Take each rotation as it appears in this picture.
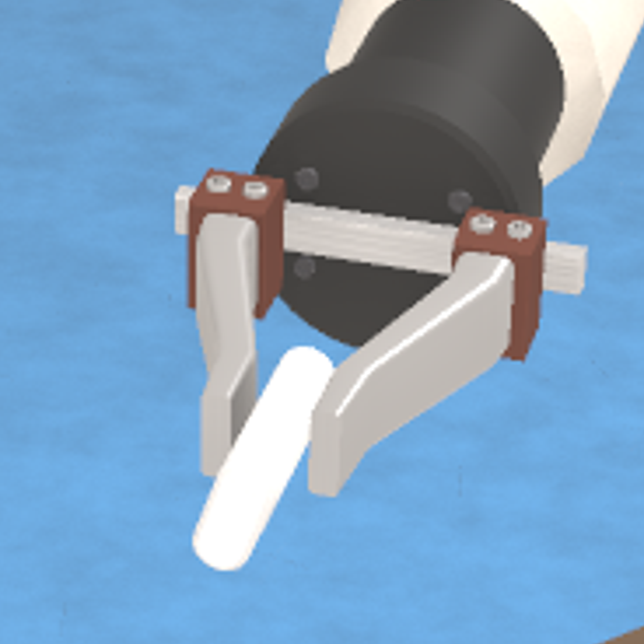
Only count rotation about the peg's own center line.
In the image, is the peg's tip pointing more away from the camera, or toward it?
Toward
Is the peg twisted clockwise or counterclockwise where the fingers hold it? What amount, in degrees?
Clockwise, 18 deg
